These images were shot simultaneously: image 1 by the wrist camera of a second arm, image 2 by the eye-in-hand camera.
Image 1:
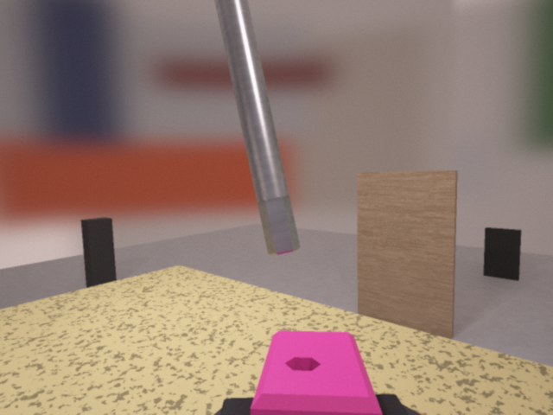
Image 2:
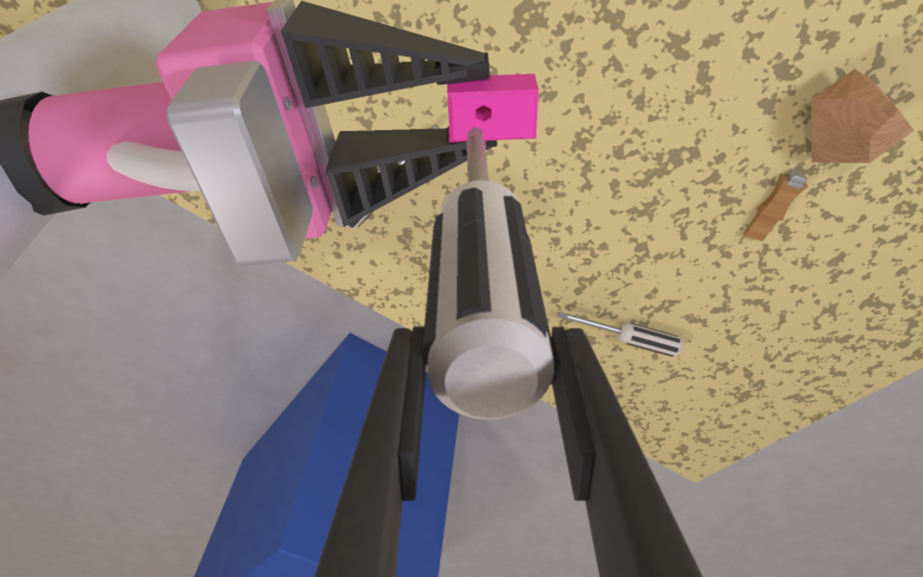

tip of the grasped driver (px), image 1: [284, 252]
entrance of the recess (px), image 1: [302, 363]
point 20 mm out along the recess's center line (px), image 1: [301, 260]
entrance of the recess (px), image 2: [483, 113]
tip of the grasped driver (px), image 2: [475, 134]
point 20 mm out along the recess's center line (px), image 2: [486, 139]
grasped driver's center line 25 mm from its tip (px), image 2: [476, 158]
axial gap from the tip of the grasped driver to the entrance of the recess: 21.9 mm
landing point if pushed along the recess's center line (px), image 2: [473, 106]
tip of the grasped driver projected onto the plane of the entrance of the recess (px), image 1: [286, 372]

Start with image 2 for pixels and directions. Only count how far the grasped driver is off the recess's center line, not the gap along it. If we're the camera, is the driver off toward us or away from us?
toward us

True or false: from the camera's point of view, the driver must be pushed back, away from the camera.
True

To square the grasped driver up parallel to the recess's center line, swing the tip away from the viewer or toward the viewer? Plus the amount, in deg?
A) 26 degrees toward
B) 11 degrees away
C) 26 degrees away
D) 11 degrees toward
D

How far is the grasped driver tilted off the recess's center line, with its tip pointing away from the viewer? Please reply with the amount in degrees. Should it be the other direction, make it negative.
+11

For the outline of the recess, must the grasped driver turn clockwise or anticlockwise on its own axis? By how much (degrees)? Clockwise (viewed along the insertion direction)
7 degrees clockwise

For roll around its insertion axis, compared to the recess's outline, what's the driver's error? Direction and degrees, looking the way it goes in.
Counterclockwise 7°

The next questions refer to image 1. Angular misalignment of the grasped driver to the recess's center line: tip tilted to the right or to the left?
right

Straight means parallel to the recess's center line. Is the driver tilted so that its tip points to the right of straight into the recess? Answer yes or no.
yes
